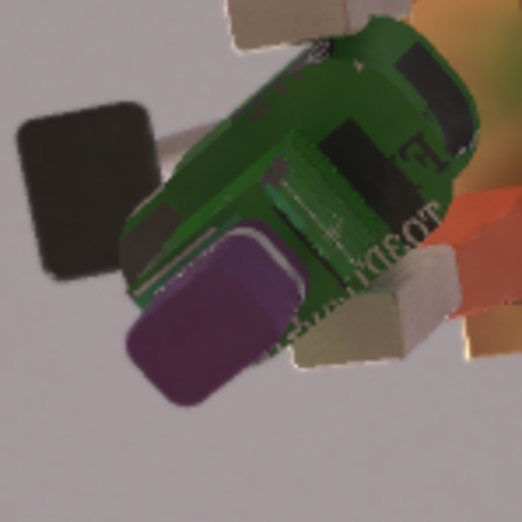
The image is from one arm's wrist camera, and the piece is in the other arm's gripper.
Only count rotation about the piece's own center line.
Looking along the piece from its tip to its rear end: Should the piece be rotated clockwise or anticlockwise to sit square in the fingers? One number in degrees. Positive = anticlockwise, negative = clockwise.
-30
